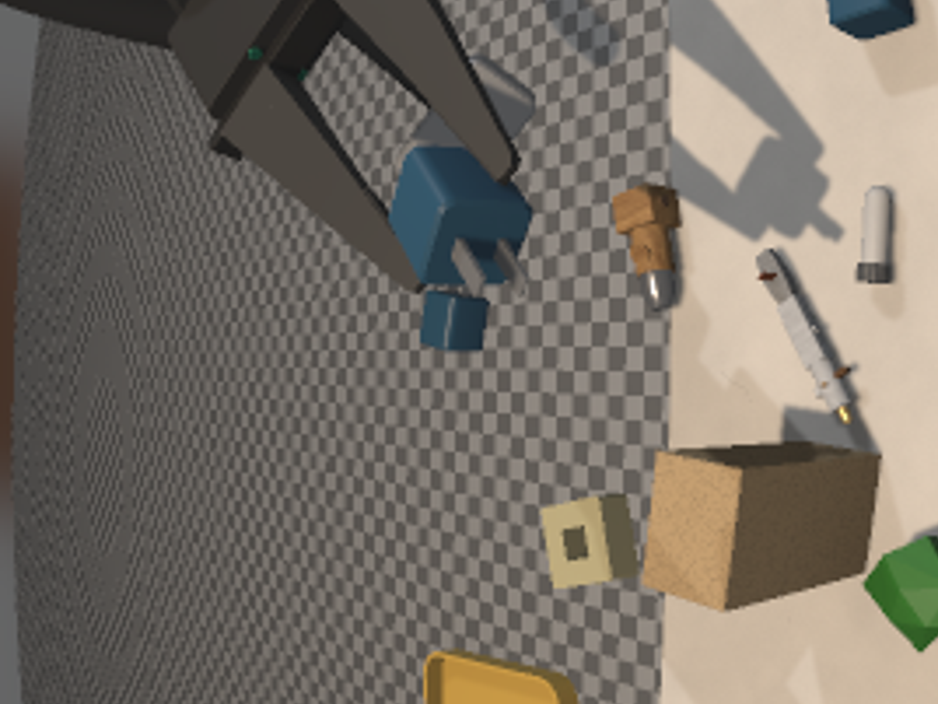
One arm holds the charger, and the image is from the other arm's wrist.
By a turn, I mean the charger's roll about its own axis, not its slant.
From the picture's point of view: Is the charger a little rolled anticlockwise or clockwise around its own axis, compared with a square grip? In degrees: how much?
Anticlockwise, 23°

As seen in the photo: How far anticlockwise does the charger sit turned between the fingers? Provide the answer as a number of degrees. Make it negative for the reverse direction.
+23

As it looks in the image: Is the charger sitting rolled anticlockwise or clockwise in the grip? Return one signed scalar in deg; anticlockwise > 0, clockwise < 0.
+23
